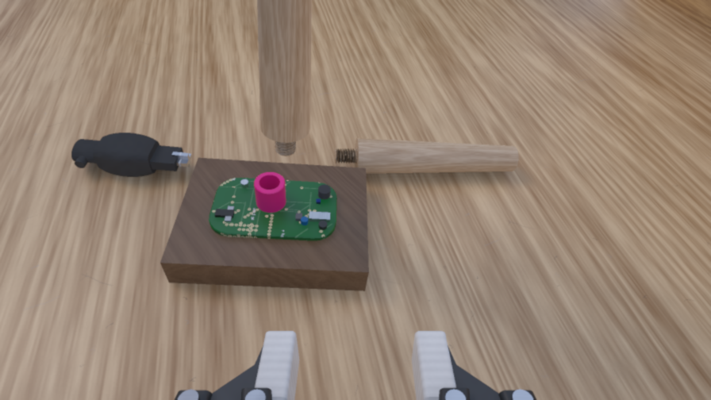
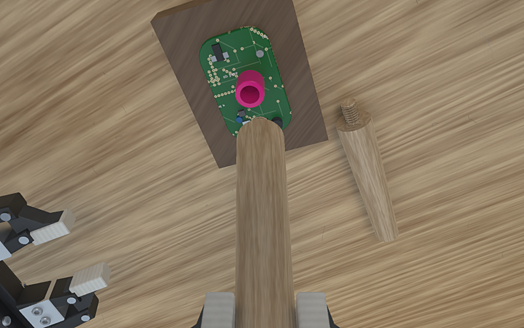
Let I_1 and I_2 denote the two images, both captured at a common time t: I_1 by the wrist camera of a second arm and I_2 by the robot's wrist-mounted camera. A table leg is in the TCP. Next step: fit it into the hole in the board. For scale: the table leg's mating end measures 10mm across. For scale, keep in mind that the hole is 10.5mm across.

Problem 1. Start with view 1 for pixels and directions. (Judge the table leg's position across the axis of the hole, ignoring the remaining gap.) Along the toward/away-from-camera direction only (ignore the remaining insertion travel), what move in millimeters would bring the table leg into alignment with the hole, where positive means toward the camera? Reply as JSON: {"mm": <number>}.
{"mm": 2}

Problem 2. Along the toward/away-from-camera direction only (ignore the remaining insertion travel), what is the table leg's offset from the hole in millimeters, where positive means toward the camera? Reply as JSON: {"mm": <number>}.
{"mm": -2}

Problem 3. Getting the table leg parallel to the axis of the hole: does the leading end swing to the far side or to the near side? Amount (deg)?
1° to the far side

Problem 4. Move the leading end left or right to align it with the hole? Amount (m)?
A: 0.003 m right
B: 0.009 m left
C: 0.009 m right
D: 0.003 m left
B
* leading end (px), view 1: (285, 149)
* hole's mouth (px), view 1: (269, 182)
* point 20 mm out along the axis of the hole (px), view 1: (267, 152)
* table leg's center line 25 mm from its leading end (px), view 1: (285, 106)
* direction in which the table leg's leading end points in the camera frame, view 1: [-0.11, 0.68, 0.72]
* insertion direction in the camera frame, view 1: [-0.09, 0.67, 0.74]
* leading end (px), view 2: (260, 124)
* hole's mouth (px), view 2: (249, 94)
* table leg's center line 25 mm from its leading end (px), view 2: (260, 153)
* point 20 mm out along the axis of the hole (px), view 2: (248, 112)
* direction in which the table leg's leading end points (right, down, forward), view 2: [-0.02, -0.60, 0.80]
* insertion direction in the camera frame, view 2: [0.00, -0.58, 0.81]
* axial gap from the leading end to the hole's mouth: 0.020 m
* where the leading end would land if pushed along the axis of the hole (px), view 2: (260, 106)
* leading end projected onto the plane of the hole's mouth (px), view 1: (286, 178)
